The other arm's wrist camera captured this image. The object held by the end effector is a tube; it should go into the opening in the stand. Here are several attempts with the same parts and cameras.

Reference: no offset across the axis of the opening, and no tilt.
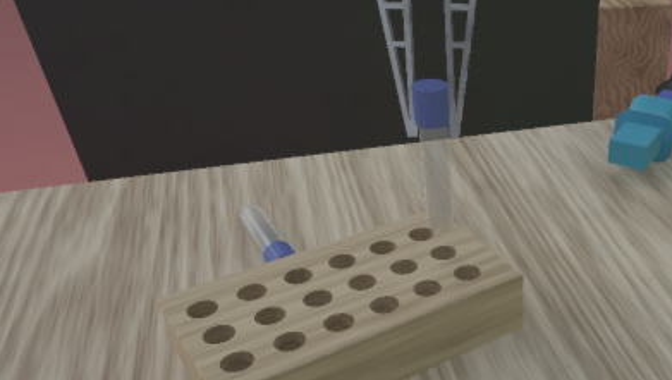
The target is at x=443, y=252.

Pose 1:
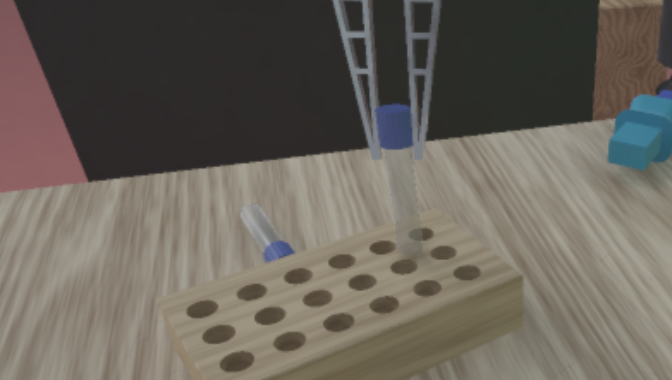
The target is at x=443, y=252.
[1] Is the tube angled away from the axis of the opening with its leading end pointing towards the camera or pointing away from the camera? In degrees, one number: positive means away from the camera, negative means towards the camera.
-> -8
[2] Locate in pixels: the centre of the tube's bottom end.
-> x=410, y=250
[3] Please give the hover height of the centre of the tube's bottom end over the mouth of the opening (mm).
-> 1.7 mm

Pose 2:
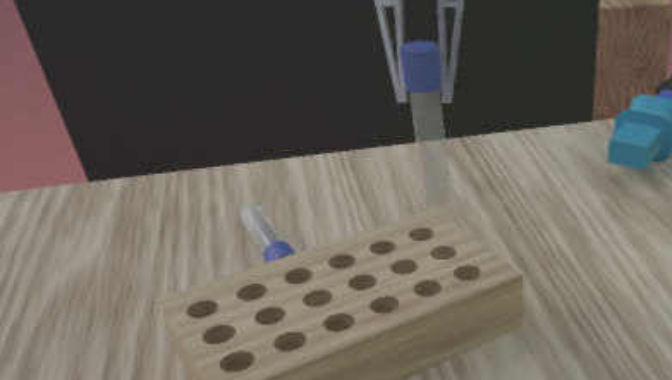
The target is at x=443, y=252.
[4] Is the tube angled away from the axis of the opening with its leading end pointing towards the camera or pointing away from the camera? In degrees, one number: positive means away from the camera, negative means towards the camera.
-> 0
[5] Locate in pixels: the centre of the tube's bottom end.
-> x=437, y=199
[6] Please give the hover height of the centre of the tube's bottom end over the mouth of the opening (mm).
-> 25.3 mm

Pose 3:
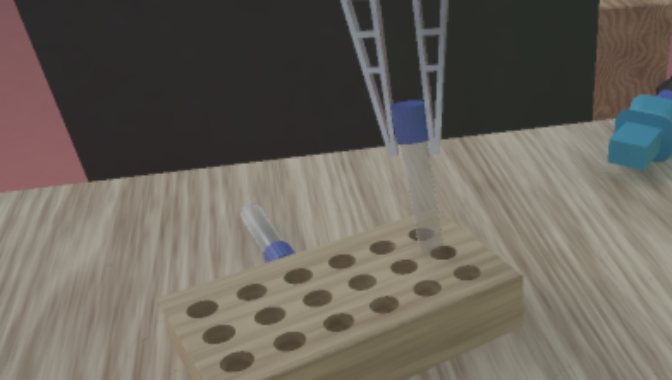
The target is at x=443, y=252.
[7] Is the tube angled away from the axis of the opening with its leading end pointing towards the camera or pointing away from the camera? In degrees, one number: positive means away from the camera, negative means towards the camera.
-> -11
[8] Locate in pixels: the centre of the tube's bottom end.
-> x=431, y=245
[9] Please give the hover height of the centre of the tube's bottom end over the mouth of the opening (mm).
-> 2.0 mm

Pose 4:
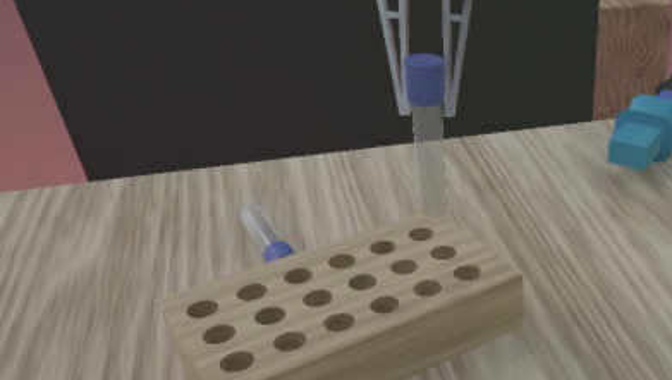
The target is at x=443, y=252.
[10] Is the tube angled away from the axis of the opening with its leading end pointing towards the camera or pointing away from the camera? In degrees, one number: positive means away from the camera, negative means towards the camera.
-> 1
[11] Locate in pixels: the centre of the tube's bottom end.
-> x=433, y=210
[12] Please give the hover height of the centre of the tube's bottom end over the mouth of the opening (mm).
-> 22.6 mm

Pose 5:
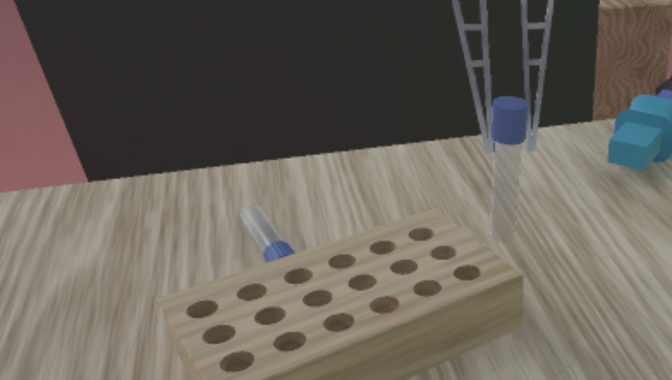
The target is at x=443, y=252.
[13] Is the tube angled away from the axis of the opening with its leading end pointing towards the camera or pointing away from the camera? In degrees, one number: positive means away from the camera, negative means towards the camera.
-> 1
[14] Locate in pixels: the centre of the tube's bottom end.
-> x=502, y=236
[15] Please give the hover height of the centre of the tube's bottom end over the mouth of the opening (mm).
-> 5.3 mm

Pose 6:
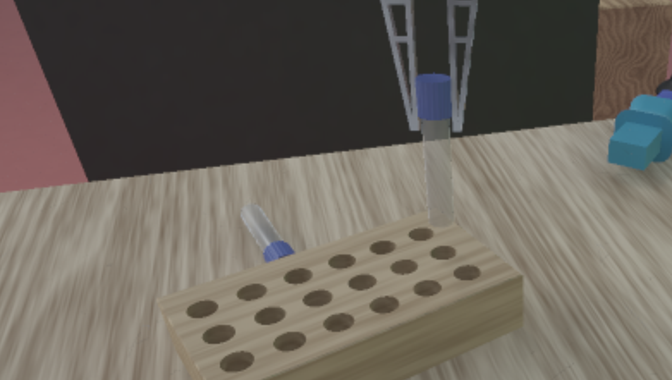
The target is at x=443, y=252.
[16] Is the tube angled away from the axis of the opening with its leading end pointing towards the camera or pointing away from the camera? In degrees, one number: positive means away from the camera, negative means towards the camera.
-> -5
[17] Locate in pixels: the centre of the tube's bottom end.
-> x=441, y=222
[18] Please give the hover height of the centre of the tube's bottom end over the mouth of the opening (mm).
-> 11.7 mm
